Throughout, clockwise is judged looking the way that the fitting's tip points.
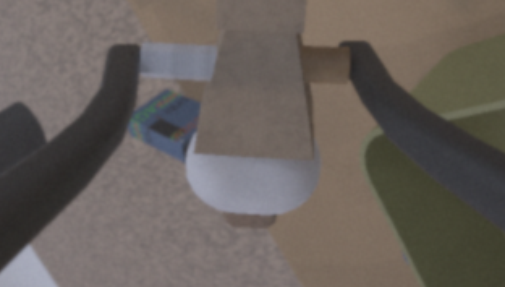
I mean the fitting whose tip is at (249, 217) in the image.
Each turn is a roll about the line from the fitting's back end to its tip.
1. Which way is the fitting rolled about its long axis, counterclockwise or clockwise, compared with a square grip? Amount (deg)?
8 degrees clockwise
